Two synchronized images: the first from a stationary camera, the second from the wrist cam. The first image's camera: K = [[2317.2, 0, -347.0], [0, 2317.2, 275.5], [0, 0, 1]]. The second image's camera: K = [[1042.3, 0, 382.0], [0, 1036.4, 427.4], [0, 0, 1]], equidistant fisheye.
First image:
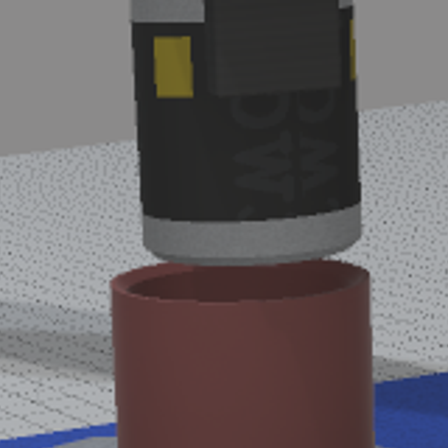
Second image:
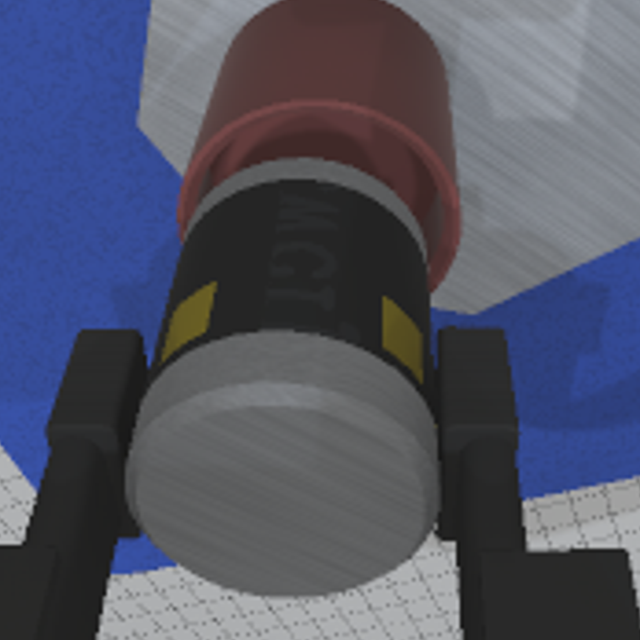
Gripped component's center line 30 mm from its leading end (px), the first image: [244, 101]
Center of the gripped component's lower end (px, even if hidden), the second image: [304, 258]
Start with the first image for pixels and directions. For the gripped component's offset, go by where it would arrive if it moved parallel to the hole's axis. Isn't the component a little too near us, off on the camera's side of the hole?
Yes
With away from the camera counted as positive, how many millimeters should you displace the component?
1.5 mm
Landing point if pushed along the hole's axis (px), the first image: [252, 279]
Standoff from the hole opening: 6.3 mm
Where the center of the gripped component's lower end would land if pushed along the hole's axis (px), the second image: [307, 238]
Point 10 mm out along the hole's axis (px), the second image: [315, 258]
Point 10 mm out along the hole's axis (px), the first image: [236, 229]
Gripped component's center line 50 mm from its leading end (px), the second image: [285, 458]
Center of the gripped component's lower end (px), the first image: [251, 248]
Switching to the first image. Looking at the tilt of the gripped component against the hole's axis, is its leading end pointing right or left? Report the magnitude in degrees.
Right, 1°
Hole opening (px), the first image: [238, 278]
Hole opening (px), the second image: [318, 226]
